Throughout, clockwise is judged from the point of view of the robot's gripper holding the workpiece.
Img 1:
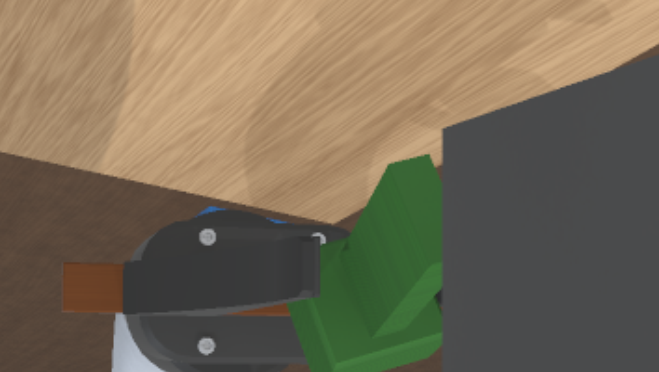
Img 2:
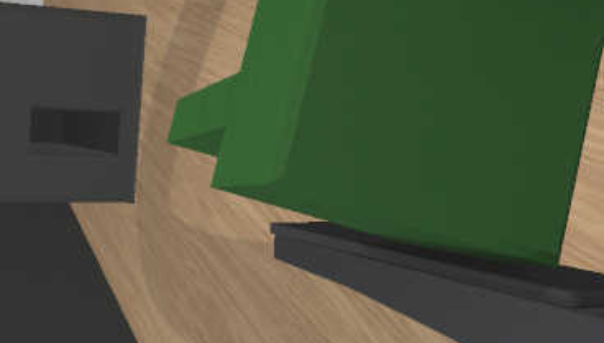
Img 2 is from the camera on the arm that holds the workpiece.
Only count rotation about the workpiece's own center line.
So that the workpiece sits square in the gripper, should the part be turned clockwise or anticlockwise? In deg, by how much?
15° anticlockwise
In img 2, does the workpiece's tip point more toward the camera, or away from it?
Away
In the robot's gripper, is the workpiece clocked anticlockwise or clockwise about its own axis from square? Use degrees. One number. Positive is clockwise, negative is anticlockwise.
15
